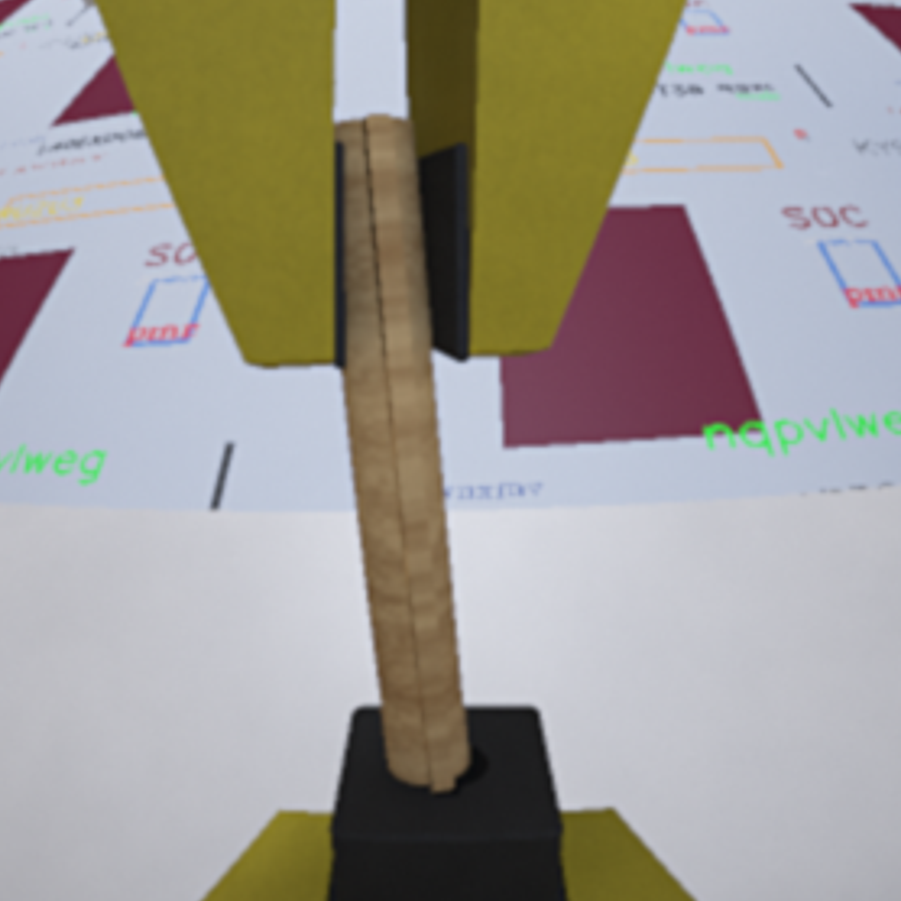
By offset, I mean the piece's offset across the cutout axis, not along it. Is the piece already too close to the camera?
Yes

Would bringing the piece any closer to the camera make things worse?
Yes

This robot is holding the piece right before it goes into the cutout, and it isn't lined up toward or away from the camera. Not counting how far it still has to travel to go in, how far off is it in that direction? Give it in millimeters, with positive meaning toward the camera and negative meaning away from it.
+1.1 mm

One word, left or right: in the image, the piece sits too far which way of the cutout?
left

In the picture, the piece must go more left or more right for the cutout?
More right

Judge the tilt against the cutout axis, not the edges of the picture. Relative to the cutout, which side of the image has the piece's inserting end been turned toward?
Right

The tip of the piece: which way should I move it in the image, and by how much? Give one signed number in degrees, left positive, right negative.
4°

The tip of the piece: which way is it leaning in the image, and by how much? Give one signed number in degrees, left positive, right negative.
-4°

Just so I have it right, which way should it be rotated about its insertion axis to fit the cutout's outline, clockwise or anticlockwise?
Clockwise

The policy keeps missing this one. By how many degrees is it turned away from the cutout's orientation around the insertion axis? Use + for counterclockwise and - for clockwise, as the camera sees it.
16°
